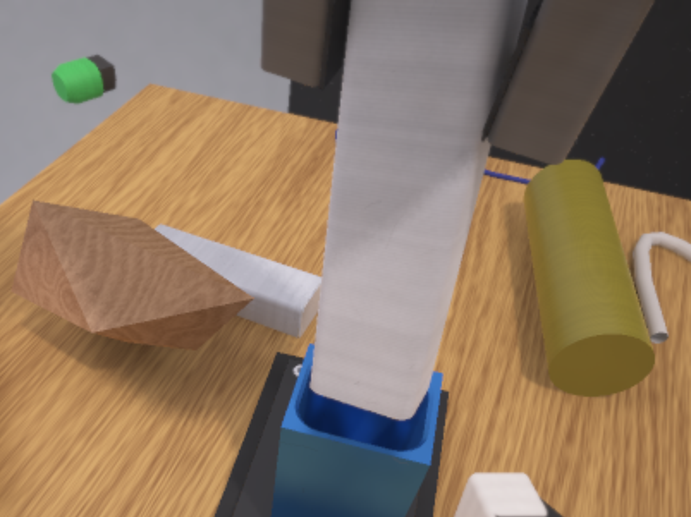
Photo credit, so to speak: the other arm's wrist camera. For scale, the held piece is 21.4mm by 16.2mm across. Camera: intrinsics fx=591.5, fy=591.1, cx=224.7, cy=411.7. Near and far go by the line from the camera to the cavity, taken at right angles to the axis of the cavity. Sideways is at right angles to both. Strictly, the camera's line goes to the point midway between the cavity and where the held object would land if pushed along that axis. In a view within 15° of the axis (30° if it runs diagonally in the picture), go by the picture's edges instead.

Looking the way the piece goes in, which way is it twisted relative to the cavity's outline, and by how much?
Clockwise, 12.6°
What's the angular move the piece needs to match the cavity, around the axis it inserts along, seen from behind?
12.6 degrees counterclockwise
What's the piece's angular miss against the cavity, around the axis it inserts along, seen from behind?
12.6 degrees clockwise
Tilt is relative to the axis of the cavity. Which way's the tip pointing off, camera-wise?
Toward the camera.
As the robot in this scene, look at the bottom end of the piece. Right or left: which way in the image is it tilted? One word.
right
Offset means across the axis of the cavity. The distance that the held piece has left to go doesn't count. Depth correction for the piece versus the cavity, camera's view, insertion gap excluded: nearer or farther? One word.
farther
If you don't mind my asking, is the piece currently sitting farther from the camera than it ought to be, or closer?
closer
